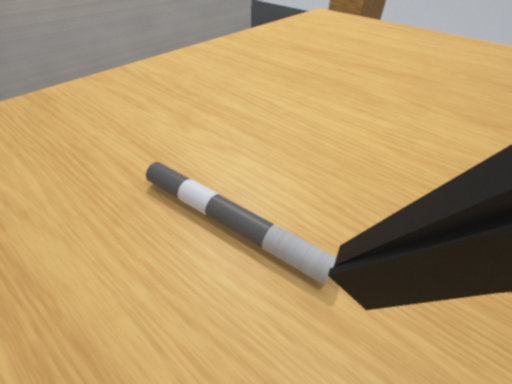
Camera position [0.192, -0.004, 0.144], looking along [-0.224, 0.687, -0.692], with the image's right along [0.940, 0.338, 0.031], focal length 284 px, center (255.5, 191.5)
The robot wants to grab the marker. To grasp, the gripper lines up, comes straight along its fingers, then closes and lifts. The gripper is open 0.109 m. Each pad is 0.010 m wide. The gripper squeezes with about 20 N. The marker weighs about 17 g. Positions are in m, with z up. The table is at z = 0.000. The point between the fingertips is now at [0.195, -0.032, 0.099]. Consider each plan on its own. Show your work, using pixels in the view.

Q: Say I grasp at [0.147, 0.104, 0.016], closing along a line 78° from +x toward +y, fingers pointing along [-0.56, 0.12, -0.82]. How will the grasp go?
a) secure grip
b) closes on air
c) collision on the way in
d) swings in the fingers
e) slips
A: Open fingertips: [177, 278] and [281, 163]
Their height above the table: 0.016 m
Way in: clear.
The fingers overlap it by 0.003 m from their tips.
They meet a corner or a slope.
That's too steep for friction to hold.
Answer: e

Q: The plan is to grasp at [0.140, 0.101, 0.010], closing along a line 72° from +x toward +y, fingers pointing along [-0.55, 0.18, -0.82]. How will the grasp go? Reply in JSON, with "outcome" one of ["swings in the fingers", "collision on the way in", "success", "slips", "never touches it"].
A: Open fingertips: [156, 279] and [277, 173]
Their height above the table: 0.010 m
Way in: clear.
The fingers overlap it by 0.010 m from their tips.
Width at the pads: 0.015 m
Once gripped, the pads press on it head-on.
Weight: about 17 g
Center of mass: [230, 214]
The pads can hold that.
Answer: {"outcome": "success"}

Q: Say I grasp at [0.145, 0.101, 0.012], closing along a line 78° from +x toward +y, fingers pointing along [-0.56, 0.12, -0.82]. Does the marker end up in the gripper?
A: Open fingertips: [172, 286] and [277, 169]
Their height above the table: 0.012 m
Way in: clear.
The fingers overlap it by 0.008 m from their tips.
Width at the pads: 0.014 m
Once gripped, the pads press on it about 15° from head-on.
Weight: about 17 g
Center of mass: [230, 214]
The pads can hold that.
Answer: Yes.

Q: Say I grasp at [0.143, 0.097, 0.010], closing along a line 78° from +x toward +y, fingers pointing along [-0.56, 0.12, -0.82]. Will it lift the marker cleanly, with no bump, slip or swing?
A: Open fingertips: [165, 295] and [273, 174]
Their height above the table: 0.010 m
Way in: clear.
The fingers overlap it by 0.011 m from their tips.
Width at the pads: 0.015 m
Once gripped, the pads press on it about 10° from head-on.
Weight: about 17 g
Center of mass: [230, 214]
The pads can hold that.
Answer: Yes.

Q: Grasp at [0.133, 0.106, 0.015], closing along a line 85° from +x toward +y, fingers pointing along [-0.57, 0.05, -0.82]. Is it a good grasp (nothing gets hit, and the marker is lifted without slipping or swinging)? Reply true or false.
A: Open fingertips: [165, 273] and [256, 156]
Their height above the table: 0.015 m
Way in: clear.
The fingers overlap it by 0.004 m from their tips.
They meet a corner or a slope.
That's too steep for friction to hold.
Answer: false
